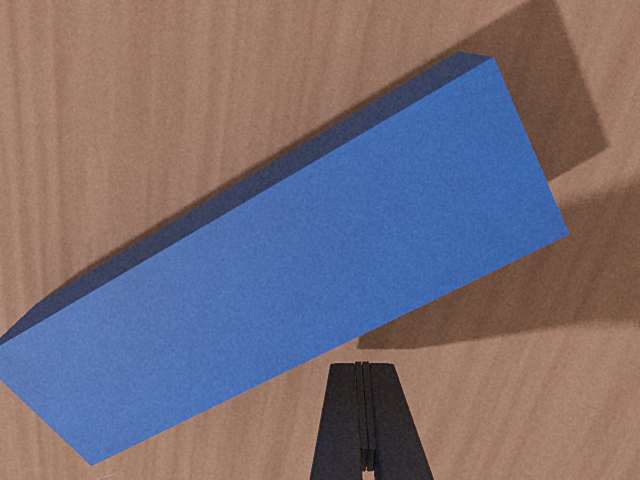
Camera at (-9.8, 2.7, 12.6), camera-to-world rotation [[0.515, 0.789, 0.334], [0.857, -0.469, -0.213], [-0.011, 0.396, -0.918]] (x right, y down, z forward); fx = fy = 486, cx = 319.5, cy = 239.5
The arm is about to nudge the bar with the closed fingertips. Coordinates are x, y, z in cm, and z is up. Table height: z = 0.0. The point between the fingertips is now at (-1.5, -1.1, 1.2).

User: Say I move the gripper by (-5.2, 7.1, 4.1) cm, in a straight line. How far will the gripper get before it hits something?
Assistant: About 2.2 cm

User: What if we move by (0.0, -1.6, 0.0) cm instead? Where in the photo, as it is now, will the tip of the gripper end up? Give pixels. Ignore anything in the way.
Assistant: (313, 395)
